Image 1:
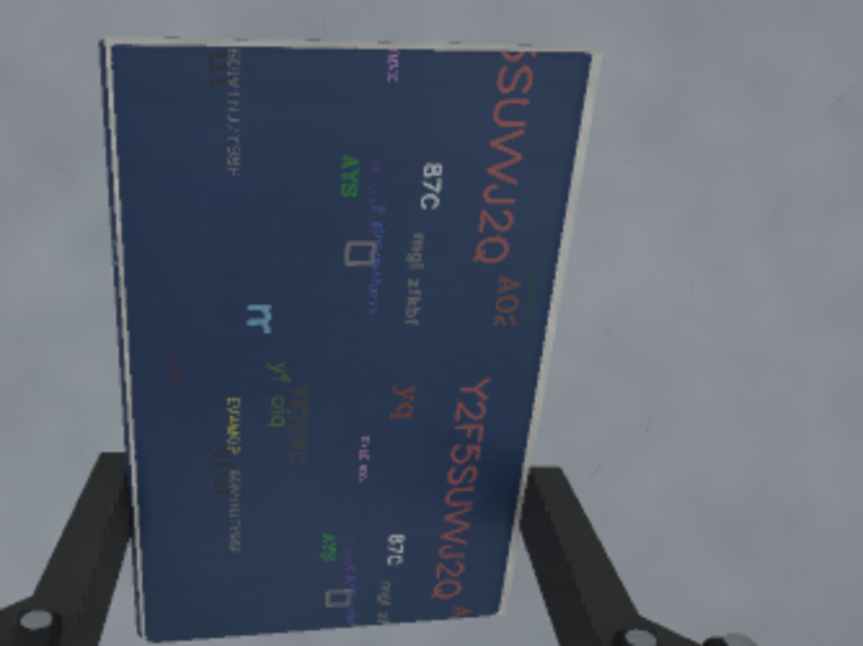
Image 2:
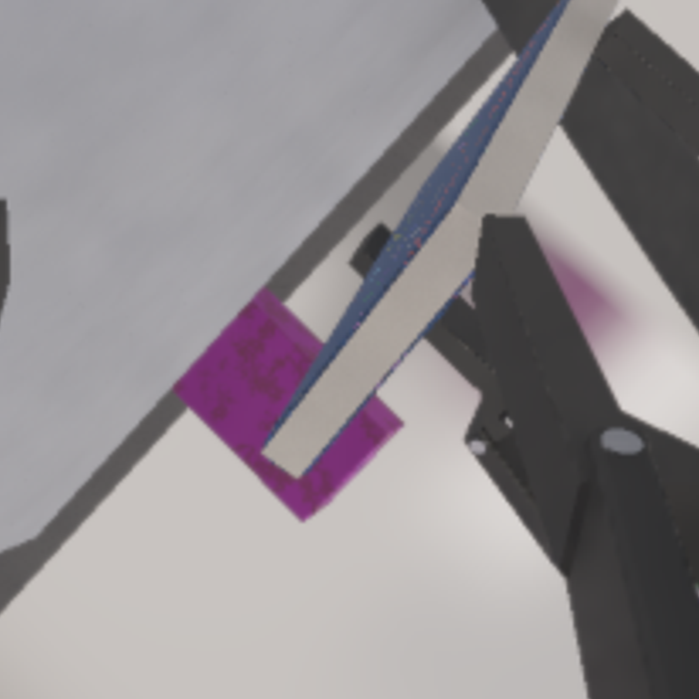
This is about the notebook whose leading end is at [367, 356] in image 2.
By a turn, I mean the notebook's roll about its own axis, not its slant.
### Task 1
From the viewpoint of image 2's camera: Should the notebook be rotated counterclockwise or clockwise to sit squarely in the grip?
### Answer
clockwise

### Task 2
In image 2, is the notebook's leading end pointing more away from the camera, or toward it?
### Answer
toward
